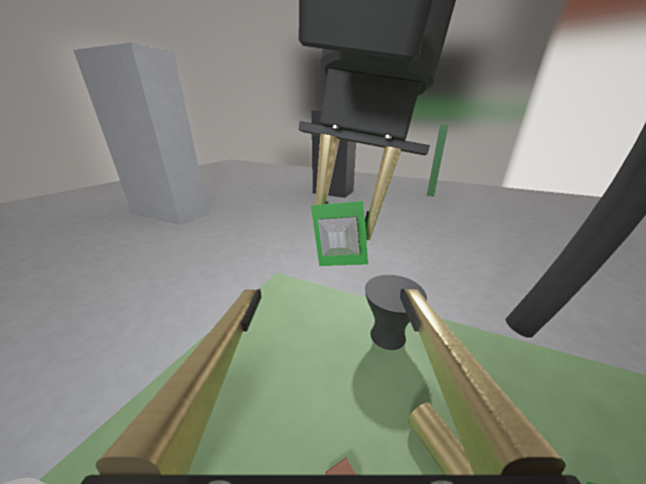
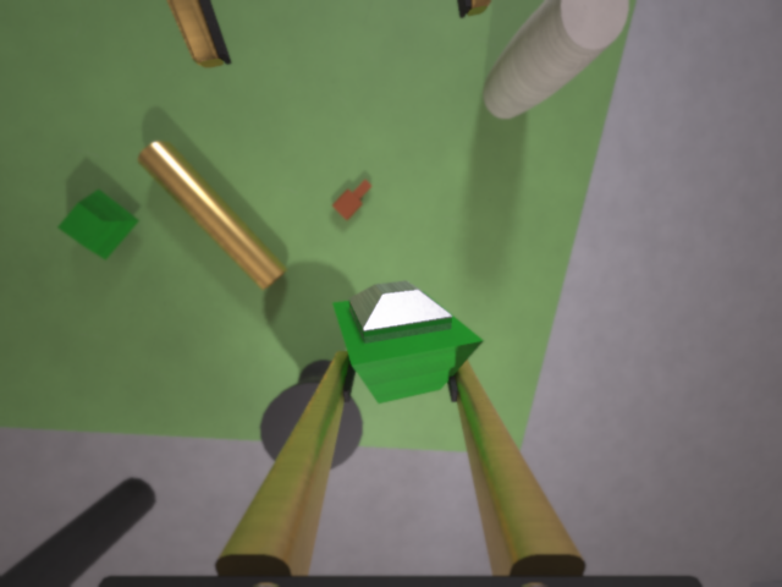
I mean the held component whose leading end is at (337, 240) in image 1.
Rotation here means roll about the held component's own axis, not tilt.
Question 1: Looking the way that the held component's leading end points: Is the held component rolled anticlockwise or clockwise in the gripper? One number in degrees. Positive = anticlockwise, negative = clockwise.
-18
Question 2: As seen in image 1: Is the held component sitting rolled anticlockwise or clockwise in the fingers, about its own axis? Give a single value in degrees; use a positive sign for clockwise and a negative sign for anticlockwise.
-18
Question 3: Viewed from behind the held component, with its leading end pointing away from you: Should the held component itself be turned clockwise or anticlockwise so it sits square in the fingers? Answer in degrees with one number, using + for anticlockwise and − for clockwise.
18
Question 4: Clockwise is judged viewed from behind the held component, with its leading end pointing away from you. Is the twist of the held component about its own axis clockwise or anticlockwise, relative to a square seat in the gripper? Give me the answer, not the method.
clockwise
